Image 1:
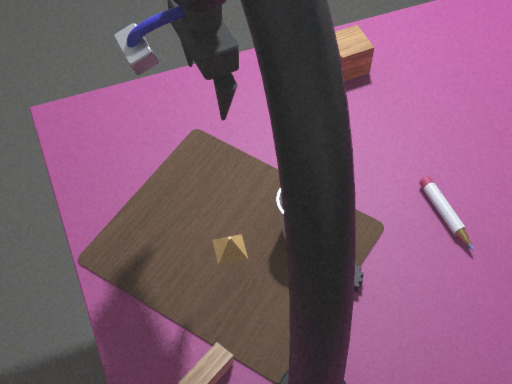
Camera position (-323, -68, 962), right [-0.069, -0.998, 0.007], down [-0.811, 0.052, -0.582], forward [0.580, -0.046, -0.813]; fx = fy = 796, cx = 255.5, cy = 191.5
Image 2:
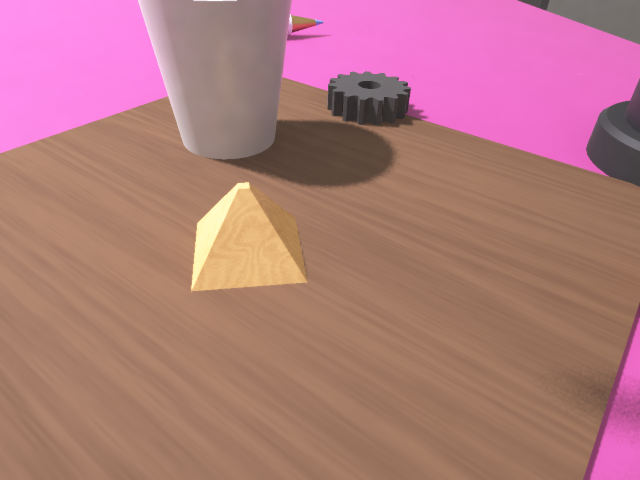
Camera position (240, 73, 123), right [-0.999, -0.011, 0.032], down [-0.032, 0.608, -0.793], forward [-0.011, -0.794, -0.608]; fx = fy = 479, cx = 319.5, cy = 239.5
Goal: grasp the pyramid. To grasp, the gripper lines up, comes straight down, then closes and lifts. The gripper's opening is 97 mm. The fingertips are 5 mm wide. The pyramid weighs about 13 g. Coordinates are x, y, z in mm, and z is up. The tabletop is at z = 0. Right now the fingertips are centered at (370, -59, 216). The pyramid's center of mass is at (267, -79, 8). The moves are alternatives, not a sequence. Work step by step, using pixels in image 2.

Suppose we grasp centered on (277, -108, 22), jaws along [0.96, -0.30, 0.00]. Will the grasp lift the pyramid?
Open fingertips: (131, 148) and (339, 188)
Their height above the table: 22 mm
Way in: clear.
Between the pads: nothing. They close 12 mm to the side of it.
Answer: No

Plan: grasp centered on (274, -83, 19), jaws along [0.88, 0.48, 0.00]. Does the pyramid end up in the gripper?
Open fingertips: (94, 239) and (335, 179)
Their height above the table: 19 mm
Way in: clear.
The fingers overlap it by 9 mm from their tips.
They meet a corner or a slope.
That's too steep for friction to hold.
Answer: No
